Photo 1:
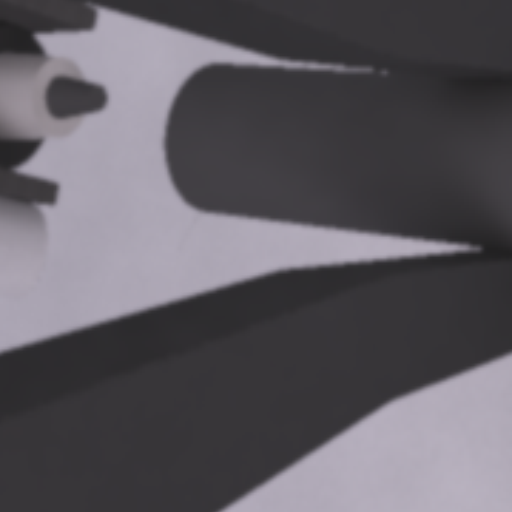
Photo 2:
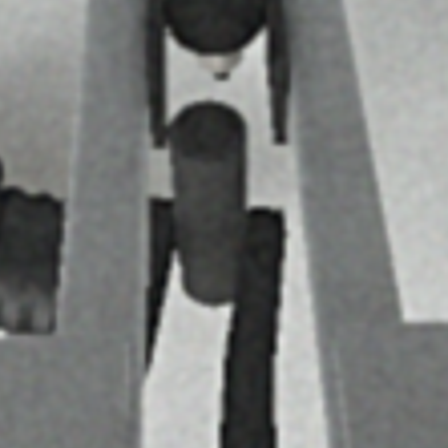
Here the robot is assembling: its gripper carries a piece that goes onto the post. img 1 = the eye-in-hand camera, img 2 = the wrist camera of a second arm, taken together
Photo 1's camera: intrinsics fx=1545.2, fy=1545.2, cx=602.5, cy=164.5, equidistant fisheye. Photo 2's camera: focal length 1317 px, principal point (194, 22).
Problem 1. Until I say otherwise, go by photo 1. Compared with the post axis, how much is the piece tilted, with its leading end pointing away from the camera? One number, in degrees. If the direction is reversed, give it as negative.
2
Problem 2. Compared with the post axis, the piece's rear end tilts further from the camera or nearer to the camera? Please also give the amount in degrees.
2 deg nearer
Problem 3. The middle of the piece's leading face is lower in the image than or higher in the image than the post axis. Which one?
lower
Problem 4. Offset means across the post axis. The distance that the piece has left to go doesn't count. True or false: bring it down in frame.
False
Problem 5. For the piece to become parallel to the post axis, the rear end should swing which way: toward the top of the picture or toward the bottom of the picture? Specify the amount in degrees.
2 deg up
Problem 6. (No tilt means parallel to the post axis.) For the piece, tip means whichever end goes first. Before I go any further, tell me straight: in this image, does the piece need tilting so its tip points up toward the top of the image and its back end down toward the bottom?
No
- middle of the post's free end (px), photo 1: (98, 98)
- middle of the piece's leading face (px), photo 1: (213, 137)
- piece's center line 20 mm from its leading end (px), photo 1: (387, 154)
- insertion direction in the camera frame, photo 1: [-0.91, -0.04, 0.42]
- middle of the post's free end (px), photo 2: (221, 75)
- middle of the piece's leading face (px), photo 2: (207, 129)
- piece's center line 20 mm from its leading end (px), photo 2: (210, 196)
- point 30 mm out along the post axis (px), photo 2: (232, 179)
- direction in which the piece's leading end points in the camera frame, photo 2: [-0.04, -0.68, -0.73]
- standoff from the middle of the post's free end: 15.2 mm
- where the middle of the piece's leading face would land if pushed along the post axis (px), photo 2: (201, 74)
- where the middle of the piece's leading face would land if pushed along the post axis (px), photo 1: (95, 133)
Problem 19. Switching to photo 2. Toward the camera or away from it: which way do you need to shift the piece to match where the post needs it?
Toward
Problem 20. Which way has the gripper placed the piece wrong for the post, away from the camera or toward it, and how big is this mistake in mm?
Away from the camera, 0.7 mm.
